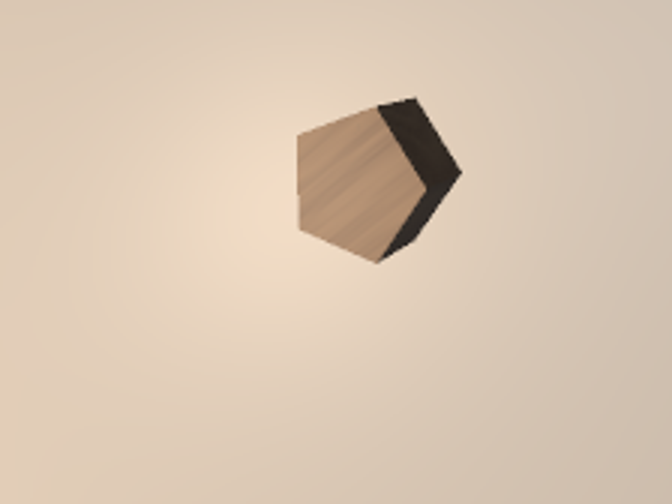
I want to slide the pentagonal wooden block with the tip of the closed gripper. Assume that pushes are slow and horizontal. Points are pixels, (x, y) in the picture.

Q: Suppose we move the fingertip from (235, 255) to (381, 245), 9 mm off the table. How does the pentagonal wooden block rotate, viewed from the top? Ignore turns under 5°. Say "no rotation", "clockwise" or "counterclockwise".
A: counterclockwise

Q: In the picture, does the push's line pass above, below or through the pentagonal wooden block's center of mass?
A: Below it
